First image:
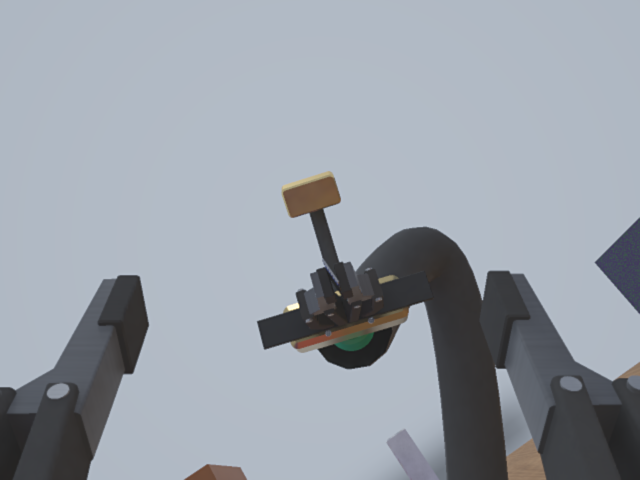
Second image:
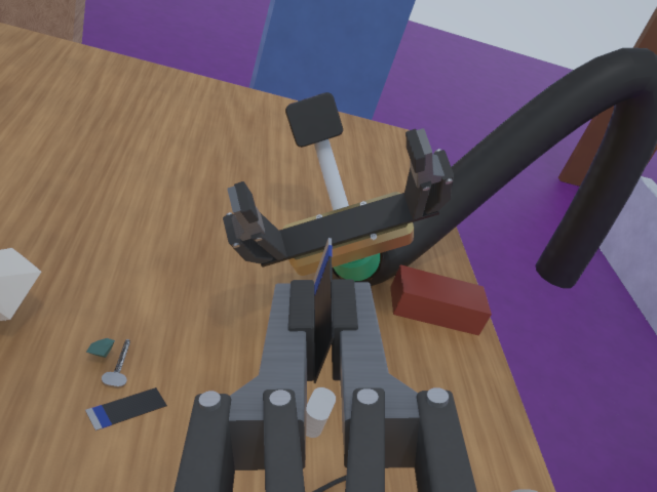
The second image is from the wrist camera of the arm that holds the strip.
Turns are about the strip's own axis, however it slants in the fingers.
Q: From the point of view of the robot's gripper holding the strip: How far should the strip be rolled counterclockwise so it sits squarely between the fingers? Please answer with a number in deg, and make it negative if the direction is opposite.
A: +17
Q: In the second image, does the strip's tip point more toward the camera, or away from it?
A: Away
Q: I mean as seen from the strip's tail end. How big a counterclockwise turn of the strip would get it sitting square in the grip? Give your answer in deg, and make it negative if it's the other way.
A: +17
